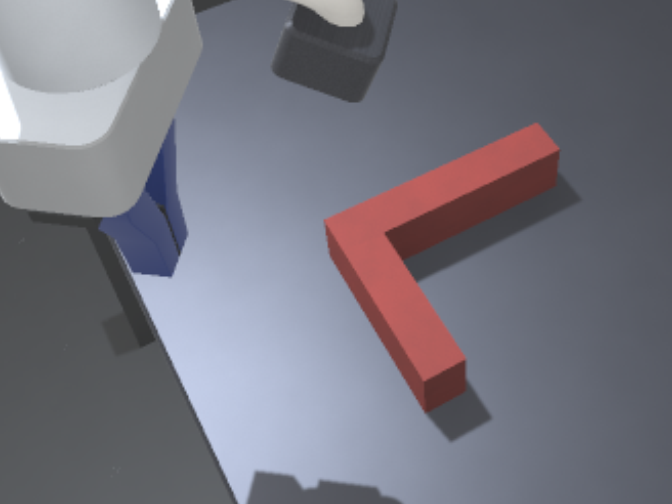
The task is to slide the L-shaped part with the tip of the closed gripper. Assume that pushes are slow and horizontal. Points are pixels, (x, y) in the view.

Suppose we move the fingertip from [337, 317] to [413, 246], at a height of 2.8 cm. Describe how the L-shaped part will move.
It slides along with almost no turn.
